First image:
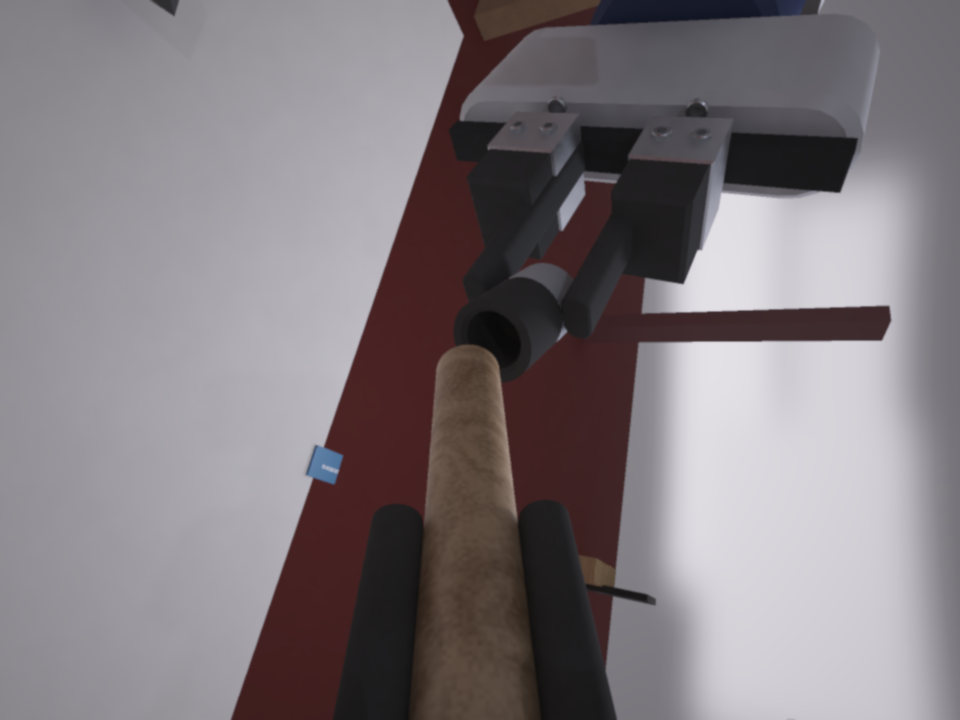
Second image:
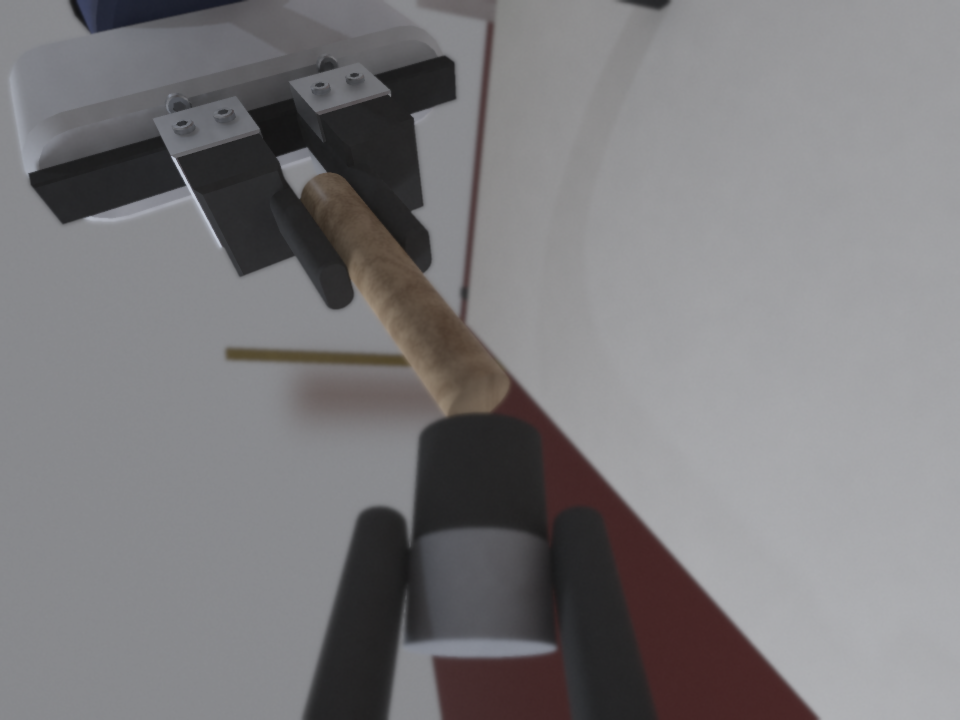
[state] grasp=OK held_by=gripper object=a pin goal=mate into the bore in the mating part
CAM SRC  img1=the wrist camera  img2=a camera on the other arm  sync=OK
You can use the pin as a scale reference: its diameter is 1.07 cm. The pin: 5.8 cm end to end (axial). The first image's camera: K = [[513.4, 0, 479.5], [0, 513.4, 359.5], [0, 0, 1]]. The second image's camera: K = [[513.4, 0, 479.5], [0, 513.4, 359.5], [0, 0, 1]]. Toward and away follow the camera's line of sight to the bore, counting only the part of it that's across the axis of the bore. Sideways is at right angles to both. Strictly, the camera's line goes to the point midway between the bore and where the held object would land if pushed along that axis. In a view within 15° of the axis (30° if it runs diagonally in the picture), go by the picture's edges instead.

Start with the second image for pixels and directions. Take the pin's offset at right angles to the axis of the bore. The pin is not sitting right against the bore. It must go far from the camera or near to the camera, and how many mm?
Near to the camera, by 2.4 mm.
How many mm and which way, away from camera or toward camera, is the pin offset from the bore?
2.4 mm away from the camera.
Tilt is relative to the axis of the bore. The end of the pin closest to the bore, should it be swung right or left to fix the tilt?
It should be swung left.
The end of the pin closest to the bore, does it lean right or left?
It leans right.
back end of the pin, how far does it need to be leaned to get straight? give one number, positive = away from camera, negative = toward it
-2°
